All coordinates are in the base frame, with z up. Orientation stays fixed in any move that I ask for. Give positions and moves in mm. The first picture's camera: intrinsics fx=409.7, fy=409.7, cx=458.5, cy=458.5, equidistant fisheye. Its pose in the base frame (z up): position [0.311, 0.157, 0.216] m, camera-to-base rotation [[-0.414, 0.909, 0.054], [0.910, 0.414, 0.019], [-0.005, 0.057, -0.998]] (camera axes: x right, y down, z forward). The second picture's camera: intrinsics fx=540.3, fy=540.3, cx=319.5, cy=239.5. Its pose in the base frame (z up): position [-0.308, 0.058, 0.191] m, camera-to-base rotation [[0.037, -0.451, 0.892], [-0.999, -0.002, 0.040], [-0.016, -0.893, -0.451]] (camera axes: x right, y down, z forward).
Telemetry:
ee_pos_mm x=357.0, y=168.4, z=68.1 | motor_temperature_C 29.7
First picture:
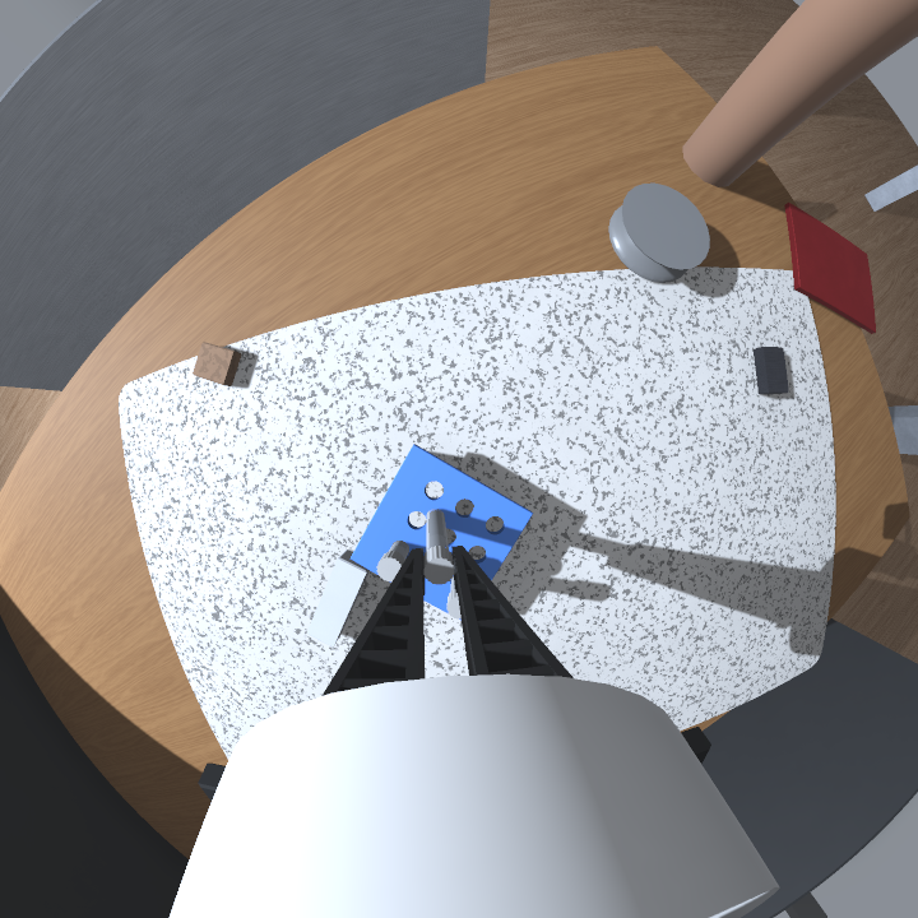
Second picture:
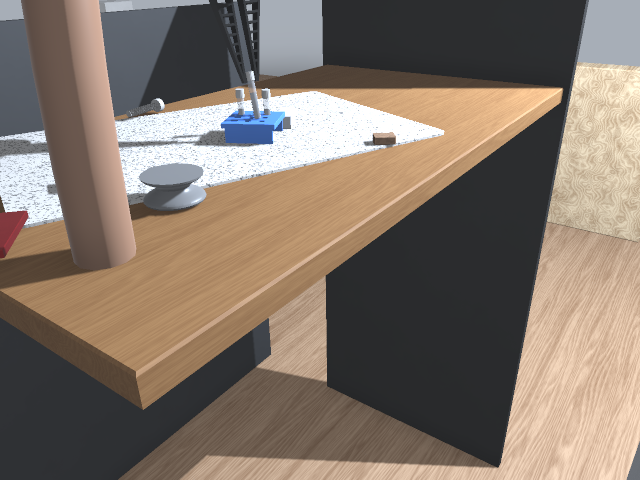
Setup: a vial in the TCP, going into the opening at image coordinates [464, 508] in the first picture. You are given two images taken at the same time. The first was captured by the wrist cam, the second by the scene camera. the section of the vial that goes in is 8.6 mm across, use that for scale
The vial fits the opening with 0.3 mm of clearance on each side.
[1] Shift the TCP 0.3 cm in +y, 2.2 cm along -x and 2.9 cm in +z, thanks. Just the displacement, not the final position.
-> x=-22.0, y=3.0, z=29.0

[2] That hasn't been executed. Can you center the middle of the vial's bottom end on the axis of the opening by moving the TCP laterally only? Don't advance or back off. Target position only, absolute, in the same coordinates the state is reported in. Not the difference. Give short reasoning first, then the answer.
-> Now at x=357.0, y=168.4, z=68.1
Move by x=-9.2, y=11.1, z=0.0
x: 357.0 - 9.2 = 347.8
y: 168.4 + 11.1 = 179.5
z: 68.1 + 0.0 = 68.1
So: x=347.8, y=179.5, z=68.1
